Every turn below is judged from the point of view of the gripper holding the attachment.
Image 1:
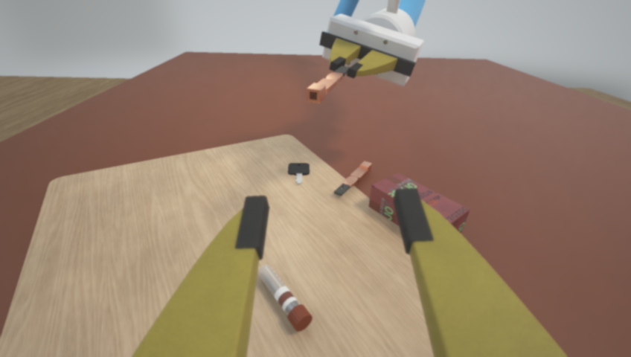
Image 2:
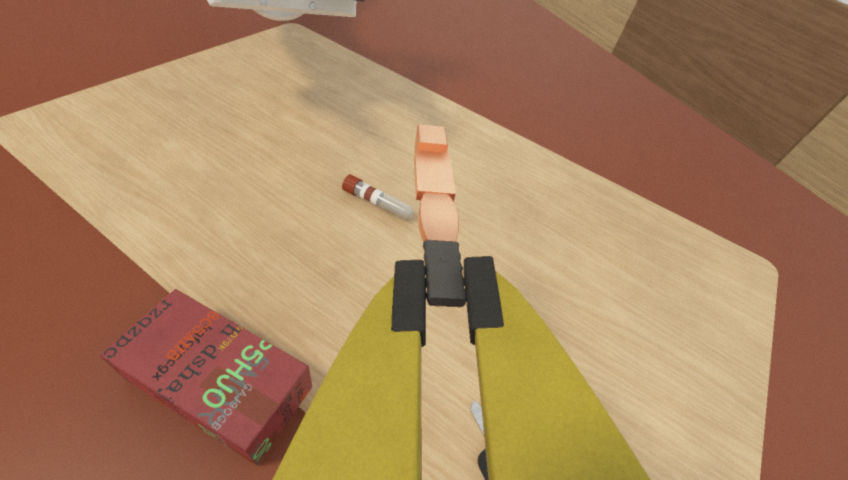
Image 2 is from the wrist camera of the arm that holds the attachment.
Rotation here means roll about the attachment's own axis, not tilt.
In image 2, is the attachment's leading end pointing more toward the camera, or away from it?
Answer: Away
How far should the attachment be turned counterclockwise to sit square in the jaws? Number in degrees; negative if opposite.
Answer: +12
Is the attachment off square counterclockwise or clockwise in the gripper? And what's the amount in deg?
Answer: 12 degrees clockwise
